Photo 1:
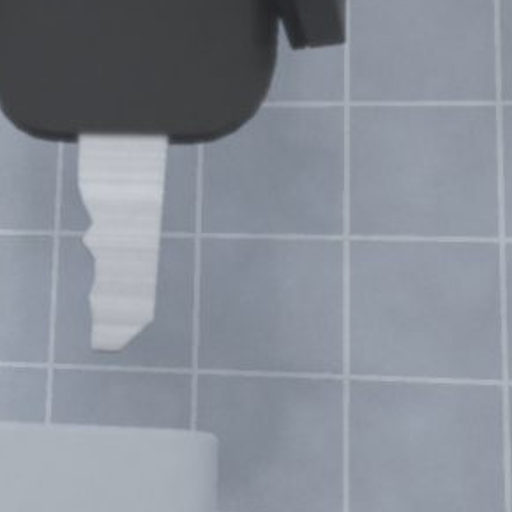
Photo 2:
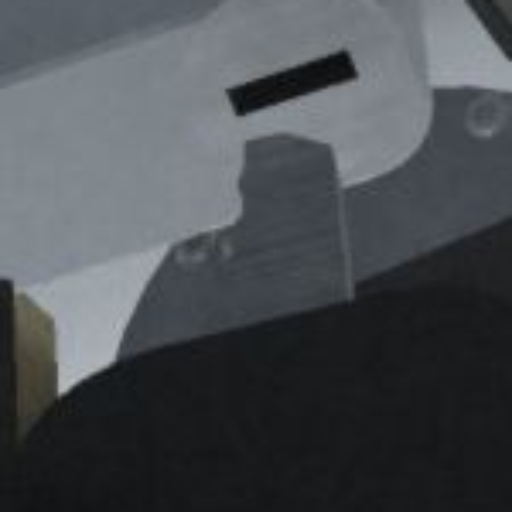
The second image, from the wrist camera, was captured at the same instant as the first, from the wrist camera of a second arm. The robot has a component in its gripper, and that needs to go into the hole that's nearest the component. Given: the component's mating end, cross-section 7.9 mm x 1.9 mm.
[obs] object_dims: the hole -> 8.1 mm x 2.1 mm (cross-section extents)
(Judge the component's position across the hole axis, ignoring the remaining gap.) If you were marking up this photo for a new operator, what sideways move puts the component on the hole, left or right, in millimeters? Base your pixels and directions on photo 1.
Right, 1.4 mm
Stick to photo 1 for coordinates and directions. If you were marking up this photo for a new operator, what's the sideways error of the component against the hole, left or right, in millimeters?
Left, 1.4 mm
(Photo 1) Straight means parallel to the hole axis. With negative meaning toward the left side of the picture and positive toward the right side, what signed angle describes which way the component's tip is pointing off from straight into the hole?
-2.5°
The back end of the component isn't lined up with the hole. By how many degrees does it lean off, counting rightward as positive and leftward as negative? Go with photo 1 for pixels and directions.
+2.5°
